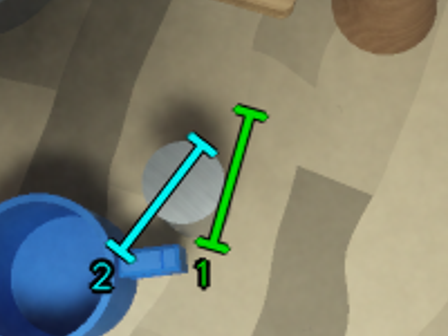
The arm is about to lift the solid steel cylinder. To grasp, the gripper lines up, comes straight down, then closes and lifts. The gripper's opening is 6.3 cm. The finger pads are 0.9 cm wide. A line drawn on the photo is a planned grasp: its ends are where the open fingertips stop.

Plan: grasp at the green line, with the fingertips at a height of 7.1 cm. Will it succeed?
No.
